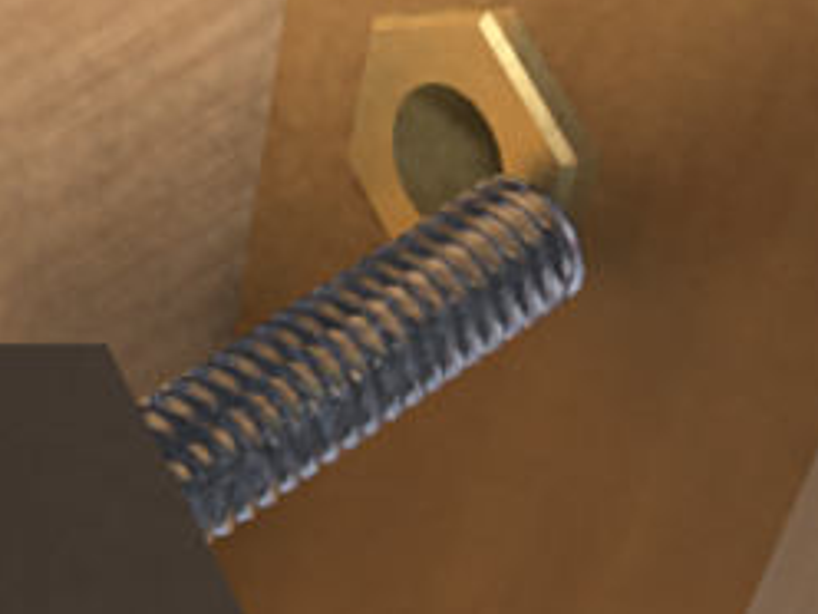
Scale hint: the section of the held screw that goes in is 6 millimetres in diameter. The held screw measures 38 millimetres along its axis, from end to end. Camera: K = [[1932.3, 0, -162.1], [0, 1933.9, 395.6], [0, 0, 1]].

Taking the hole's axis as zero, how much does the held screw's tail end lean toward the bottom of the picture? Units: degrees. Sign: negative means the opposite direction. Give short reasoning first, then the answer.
Tip at [529, 236]
10 mm back along its center line: [350, 356]
If it were straight, that would be at [331, 311]
The difference has a component of 48.5 px toward the bottom of the picture
At about 25.8 px/mm, that's 48.5 / 25.8 = 1.9 mm
Its tail end leans asin(1.9 / 10) = 11° that way, so its tip points toward the top of the picture
=> +11
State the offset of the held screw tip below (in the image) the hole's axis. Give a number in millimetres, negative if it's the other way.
+4.1
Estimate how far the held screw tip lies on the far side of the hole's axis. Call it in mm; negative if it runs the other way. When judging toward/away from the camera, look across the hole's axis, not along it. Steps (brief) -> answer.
Tip at [529, 236], hole at [446, 161]
Gap along the axis ≈ 0.7 mm
Pushed straight in, it lands at [542, 232]
Its miss has a component of 65.2 px to the near side
Scale that way ≈ 16.02 px/mm
Offset = 65.2 / 16.02 = 4.1 mm
=> -4.1
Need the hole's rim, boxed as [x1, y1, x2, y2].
[392, 83, 504, 239]
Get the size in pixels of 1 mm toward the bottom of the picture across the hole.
23.5
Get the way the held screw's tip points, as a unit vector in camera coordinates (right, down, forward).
[0.81, -0.49, 0.32]
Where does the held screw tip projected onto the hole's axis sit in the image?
[434, 165]
